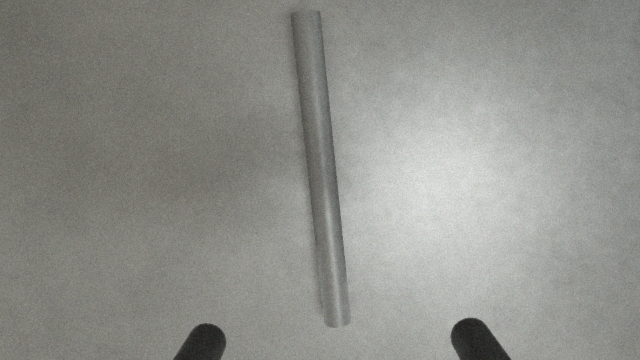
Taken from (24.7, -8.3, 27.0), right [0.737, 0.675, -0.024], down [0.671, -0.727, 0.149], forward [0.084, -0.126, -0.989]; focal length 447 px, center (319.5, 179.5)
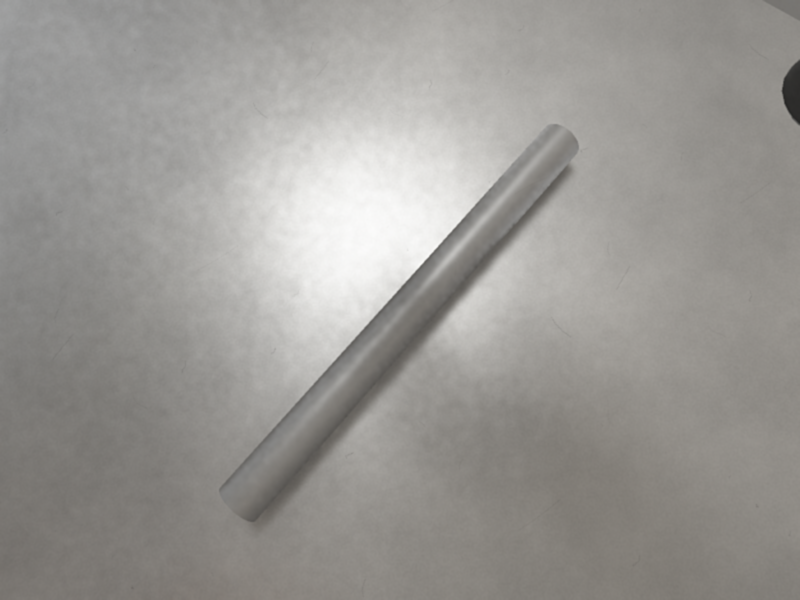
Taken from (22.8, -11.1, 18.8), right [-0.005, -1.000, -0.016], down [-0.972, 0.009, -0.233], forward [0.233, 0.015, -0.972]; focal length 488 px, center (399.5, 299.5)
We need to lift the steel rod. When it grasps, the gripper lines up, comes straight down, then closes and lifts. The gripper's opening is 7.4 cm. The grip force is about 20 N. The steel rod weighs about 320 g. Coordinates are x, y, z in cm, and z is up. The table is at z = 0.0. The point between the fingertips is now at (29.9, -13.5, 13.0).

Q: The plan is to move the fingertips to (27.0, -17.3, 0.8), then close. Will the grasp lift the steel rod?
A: No

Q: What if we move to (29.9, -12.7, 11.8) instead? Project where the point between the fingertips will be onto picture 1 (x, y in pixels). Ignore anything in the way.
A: (352, 303)

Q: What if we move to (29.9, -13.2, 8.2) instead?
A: (340, 277)

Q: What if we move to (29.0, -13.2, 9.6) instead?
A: (324, 274)

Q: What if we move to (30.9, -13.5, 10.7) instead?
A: (355, 323)

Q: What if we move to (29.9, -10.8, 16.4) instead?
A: (414, 328)

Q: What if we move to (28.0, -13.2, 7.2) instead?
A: (309, 241)

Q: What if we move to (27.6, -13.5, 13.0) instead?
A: (285, 290)

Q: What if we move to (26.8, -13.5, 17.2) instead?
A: (242, 339)
